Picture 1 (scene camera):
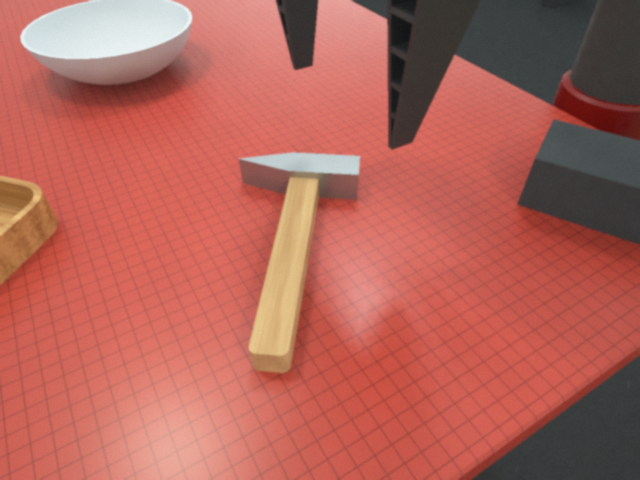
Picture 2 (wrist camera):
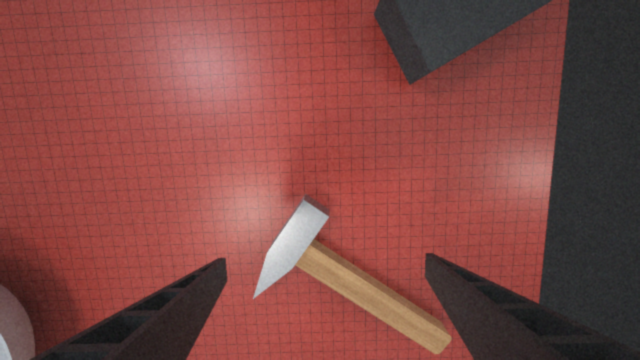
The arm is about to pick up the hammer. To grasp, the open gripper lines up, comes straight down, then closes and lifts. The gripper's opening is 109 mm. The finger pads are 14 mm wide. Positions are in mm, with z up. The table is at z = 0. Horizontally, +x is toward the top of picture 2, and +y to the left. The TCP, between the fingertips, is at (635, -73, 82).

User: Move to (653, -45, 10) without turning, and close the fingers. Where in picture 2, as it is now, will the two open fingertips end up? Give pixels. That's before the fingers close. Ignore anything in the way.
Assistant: (222, 204) and (357, 200)

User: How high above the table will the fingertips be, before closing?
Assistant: 10 mm

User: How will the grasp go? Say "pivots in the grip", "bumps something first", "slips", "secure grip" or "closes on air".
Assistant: slips
